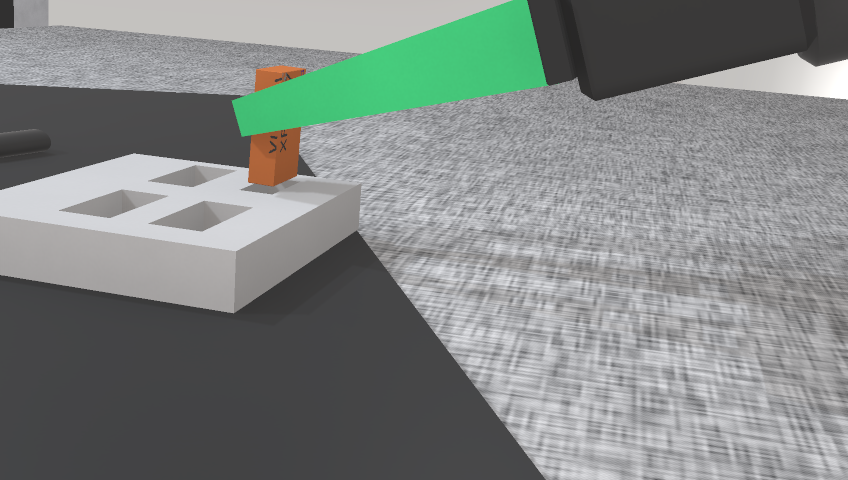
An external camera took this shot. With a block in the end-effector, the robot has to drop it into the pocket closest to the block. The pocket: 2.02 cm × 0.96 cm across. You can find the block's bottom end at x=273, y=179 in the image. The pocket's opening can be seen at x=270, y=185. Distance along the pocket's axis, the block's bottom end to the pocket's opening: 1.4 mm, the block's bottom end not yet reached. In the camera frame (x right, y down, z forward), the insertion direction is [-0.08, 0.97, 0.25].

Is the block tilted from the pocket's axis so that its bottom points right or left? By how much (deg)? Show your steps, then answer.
Bottom at x=273, y=179
30 mm back along its center line: x=281, y=70
If it were straight, that would be at x=277, y=70
The difference has a component of 3.9 px right
At about 3.74 px/mm, that's 3.9 / 3.74 = 1.0 mm
Its tail end leans asin(1.0 / 30) = 2° that way, so its bottom points left
So: Left, 2°
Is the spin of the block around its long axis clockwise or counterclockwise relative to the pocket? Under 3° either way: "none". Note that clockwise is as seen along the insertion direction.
none
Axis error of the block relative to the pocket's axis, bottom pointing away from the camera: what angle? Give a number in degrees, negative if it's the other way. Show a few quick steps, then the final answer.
If it were straight, the block would be seen about 79° from end-on
It's seen about 78° from end-on
Its tail end leans 79 - 78 = 1° toward the camera, so its bottom points away from the camera
So: 1
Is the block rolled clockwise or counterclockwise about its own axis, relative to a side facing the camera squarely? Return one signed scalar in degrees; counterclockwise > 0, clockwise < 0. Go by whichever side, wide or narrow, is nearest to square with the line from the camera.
-21
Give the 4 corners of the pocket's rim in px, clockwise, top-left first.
x=239, y=190, x=268, y=177, x=300, y=181, x=272, y=194
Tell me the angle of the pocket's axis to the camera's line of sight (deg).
78°
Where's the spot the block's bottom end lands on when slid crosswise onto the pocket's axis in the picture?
x=270, y=180
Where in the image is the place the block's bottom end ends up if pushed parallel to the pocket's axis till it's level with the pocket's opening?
x=272, y=184
